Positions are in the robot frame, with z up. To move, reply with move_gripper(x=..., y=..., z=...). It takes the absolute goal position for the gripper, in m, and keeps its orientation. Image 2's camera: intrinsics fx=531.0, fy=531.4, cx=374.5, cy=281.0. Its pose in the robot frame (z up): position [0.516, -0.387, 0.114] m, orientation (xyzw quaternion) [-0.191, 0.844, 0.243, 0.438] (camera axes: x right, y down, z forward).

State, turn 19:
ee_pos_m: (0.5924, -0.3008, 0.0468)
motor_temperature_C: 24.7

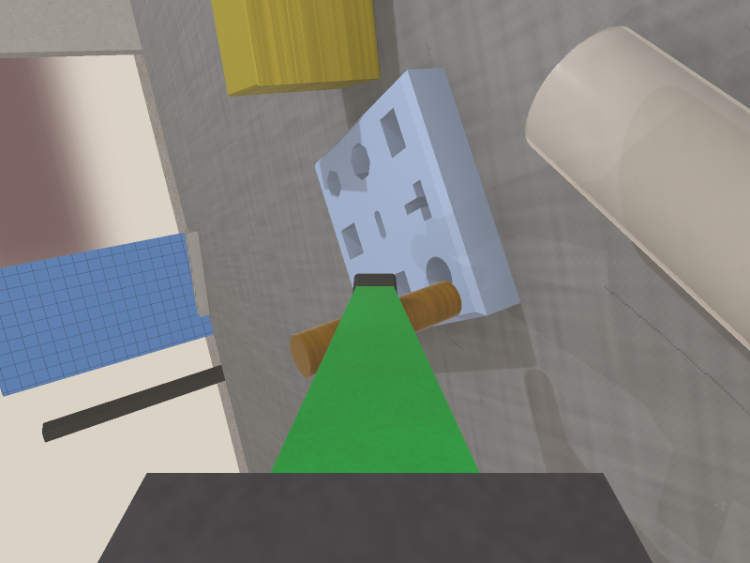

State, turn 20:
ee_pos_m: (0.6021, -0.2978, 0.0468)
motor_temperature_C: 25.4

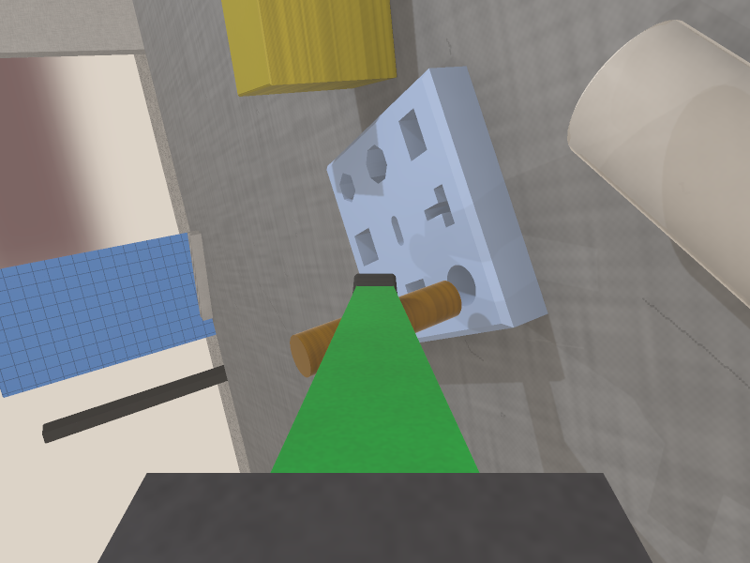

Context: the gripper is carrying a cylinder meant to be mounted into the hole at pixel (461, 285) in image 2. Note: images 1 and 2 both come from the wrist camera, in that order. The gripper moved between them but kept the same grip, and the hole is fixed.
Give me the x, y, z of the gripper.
(0.6021, -0.2978, 0.0468)
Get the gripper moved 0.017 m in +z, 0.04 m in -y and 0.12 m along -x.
move_gripper(x=0.4821, y=-0.3378, z=0.0638)
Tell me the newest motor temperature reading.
25.4 C
